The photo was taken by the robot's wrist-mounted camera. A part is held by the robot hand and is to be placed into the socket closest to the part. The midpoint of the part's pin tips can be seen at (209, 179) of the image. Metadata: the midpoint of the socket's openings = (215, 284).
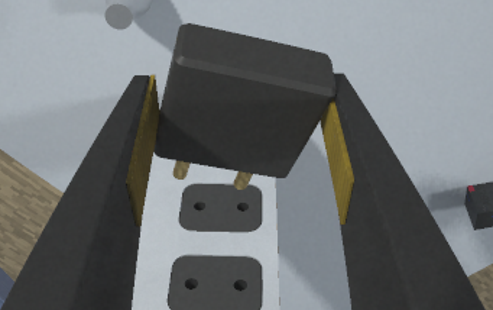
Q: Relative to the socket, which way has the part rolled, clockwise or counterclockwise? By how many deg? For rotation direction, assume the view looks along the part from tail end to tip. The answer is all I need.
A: Counterclockwise, 2°
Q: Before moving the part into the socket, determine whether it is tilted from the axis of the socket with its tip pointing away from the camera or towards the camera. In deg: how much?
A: Away, 13°
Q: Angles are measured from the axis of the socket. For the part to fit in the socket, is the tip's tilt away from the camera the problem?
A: Yes
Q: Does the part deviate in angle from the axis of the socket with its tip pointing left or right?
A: Left
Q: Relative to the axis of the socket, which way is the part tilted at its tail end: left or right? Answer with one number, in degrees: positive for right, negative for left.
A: 14
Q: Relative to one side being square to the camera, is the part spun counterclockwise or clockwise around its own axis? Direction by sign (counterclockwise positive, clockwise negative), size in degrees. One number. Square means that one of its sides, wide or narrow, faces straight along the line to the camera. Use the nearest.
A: 15
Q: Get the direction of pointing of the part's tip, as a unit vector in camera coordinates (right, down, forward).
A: [-0.26, 0.63, 0.73]
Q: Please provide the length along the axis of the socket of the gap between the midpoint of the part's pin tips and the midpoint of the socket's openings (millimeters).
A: 56 mm
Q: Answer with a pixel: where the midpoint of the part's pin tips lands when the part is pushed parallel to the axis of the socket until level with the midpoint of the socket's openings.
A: (217, 282)
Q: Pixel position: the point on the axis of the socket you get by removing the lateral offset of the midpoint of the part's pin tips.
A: (208, 182)
